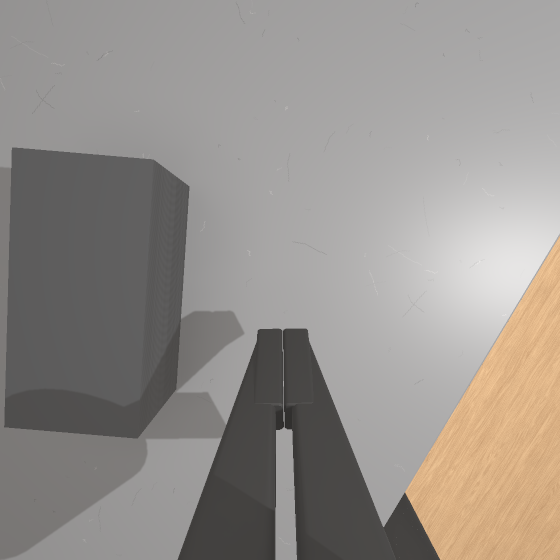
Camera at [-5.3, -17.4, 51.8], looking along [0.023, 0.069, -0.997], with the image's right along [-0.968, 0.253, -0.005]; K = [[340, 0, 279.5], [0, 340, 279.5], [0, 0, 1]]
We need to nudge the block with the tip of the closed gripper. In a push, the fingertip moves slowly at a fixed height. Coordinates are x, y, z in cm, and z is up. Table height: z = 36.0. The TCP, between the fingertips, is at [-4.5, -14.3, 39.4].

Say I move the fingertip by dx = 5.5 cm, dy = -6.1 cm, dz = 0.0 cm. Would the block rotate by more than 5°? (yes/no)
yes
